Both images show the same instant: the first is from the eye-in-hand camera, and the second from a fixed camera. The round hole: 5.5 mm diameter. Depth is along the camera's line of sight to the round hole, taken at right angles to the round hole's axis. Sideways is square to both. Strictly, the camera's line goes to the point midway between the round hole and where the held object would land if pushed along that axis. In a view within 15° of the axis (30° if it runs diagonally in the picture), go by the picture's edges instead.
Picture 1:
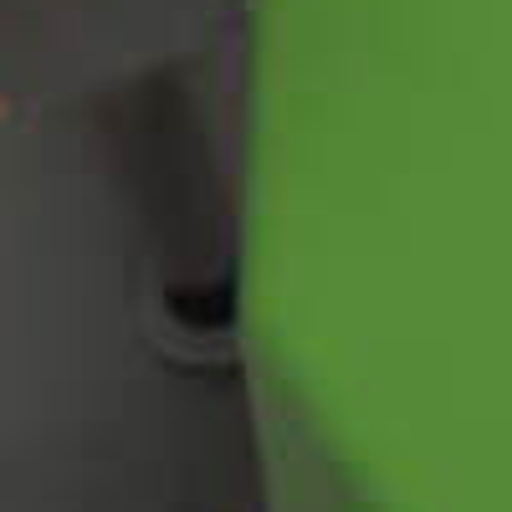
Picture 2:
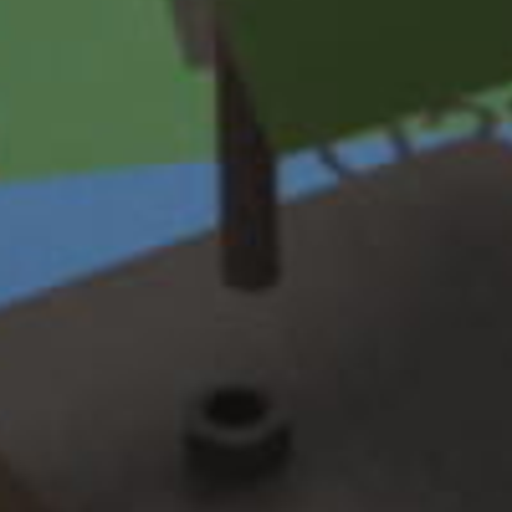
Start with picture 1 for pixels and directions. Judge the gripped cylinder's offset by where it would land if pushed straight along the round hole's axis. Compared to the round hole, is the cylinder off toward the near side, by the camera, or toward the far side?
Toward the near side, 2 mm.

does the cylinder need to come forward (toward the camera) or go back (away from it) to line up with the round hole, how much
back, 2 mm

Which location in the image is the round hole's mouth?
(207, 284)

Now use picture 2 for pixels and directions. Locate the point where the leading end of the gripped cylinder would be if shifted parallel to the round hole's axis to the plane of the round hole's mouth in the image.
(253, 400)

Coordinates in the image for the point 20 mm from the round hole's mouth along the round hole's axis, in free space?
(230, 214)

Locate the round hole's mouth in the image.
(236, 408)

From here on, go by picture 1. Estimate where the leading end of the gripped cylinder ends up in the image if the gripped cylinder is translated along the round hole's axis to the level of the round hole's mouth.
(223, 311)

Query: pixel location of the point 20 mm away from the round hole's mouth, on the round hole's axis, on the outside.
(160, 167)

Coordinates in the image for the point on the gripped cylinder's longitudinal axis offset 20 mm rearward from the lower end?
(140, 101)

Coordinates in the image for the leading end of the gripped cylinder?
(195, 241)

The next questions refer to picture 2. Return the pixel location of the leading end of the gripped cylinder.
(250, 274)
